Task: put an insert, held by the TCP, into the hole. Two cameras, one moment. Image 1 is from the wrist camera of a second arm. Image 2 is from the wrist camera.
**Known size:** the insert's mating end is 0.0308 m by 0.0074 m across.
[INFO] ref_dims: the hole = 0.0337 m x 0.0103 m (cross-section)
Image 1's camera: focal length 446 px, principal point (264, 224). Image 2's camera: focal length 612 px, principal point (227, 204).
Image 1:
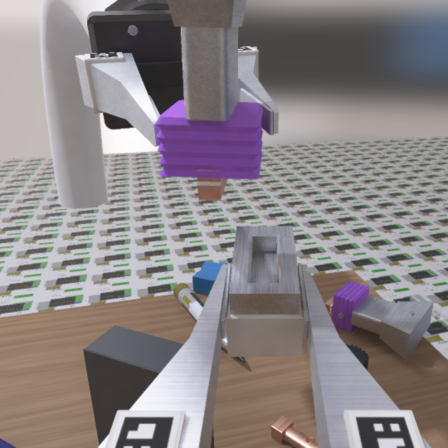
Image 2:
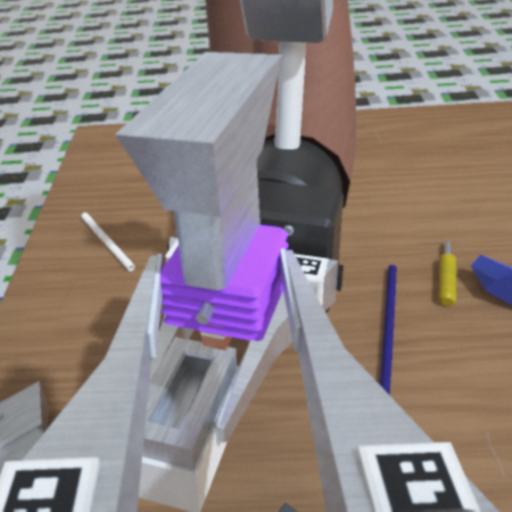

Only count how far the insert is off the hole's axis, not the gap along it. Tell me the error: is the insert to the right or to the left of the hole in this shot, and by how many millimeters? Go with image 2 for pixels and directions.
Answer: To the right, 17.6 millimeters
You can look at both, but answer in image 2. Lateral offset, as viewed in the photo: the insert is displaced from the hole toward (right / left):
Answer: Right
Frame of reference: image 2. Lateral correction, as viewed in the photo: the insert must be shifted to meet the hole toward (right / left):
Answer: Left
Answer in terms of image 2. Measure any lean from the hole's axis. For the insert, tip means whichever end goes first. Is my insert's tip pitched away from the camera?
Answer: Yes.
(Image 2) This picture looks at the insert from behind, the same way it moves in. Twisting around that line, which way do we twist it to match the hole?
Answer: Counterclockwise.
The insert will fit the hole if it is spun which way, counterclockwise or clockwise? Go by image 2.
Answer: counterclockwise
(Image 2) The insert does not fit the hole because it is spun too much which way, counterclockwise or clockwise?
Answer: clockwise
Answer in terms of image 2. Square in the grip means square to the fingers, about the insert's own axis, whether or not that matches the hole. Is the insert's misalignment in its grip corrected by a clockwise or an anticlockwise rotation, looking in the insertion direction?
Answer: Anticlockwise
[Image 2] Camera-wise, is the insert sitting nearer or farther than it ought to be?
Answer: nearer
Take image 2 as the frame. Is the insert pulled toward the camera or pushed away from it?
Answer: pulled
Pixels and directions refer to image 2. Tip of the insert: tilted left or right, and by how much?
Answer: Right by 3°
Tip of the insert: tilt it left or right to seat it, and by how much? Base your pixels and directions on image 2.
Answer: Left by 3°
